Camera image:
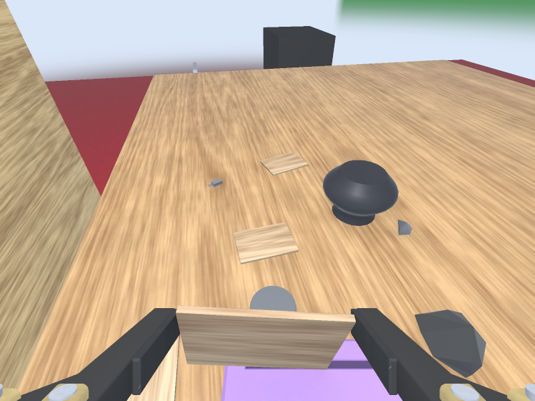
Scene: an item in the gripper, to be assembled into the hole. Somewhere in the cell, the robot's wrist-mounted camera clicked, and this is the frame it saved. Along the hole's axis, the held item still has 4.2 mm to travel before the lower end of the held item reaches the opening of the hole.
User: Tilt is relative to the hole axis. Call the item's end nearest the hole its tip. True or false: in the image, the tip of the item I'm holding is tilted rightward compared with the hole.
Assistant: False
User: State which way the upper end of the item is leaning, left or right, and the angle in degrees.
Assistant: Right, 6 degrees
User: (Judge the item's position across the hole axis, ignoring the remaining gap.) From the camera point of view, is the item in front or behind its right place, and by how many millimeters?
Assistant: In front, 5.7 mm
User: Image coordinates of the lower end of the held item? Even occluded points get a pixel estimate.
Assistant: (257,363)
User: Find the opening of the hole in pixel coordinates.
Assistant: (313,364)
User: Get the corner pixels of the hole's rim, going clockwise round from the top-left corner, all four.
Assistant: (246,360), (380,360), (382,368), (245,368)
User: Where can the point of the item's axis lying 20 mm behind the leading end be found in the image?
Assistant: (261,344)
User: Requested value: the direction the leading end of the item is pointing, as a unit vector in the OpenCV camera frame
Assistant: [-0.10, 0.77, 0.63]
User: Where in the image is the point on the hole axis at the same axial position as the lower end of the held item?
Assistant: (314,360)
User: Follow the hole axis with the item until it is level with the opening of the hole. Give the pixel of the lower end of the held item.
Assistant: (258,367)
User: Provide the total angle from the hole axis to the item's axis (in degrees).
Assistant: 6°
